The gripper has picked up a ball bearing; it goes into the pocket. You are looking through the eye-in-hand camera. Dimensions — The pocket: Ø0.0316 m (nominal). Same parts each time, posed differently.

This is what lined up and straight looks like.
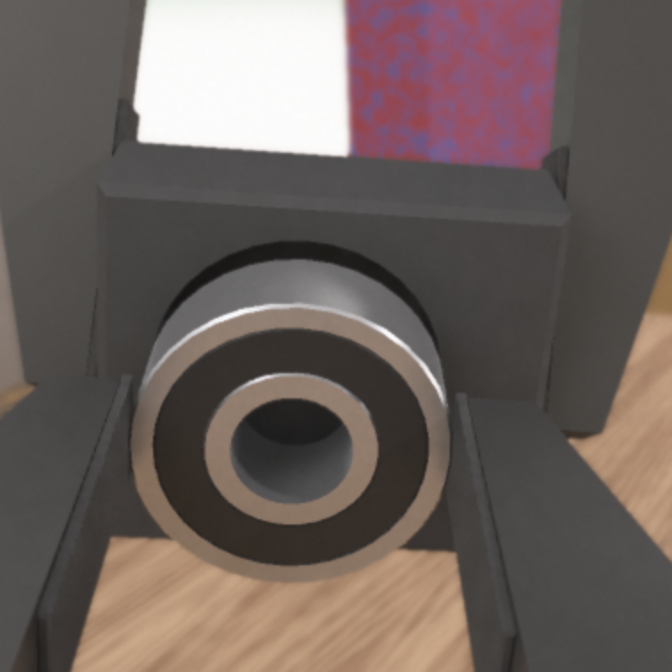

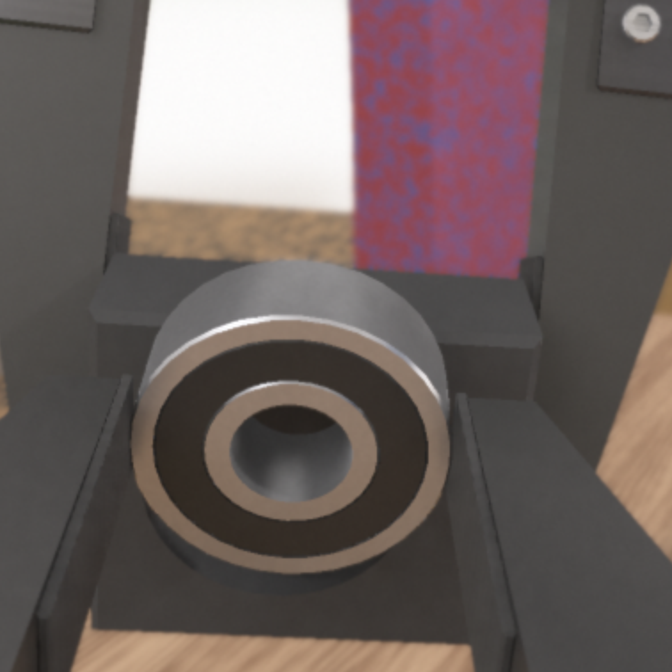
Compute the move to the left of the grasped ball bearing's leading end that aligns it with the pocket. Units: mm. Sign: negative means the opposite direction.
1
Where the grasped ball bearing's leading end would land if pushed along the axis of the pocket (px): (299, 364)
